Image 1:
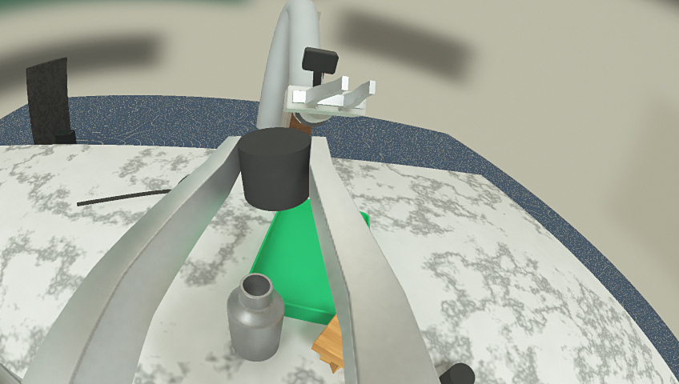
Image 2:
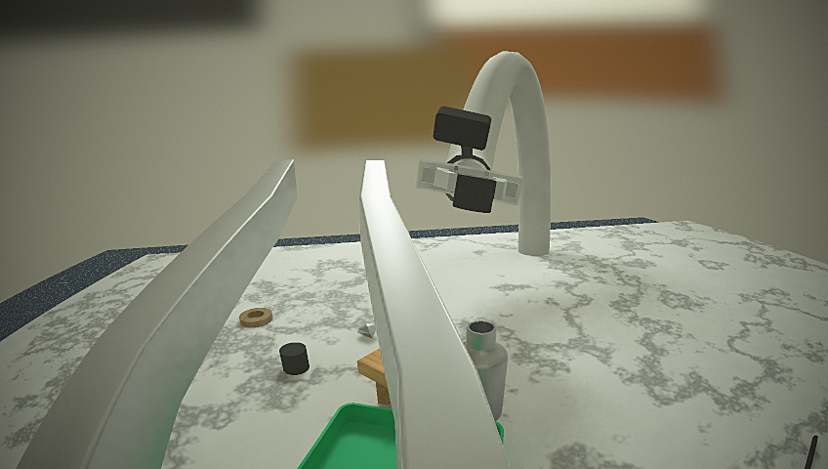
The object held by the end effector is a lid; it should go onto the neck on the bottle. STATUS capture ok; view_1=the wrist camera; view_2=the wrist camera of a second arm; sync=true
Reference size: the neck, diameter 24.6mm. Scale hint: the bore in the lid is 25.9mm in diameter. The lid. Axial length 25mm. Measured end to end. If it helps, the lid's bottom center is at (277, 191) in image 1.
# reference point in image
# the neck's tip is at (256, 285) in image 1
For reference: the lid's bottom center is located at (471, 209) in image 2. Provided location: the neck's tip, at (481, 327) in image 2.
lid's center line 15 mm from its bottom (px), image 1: (275, 162)
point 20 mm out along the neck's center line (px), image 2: (482, 304)
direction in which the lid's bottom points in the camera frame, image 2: [-0.15, 0.97, 0.19]
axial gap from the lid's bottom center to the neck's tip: 92.7 mm
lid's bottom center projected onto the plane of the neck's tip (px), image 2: (470, 317)
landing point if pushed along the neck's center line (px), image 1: (265, 307)

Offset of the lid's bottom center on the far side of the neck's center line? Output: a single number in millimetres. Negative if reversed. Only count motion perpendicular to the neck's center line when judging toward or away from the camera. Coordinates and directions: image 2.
18.3

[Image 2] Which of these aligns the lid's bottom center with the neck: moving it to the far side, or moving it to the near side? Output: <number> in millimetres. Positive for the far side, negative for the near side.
-18.3

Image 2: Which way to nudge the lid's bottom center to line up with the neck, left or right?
right

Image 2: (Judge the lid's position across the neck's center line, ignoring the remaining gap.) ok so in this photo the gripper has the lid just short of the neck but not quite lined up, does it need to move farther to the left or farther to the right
farther to the right

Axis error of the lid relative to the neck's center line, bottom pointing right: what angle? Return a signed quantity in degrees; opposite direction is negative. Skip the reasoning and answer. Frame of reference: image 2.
-10

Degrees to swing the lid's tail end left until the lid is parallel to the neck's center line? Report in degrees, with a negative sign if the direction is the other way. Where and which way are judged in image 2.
10

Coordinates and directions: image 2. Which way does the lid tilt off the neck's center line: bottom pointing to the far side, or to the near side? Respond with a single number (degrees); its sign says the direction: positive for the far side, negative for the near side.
-4
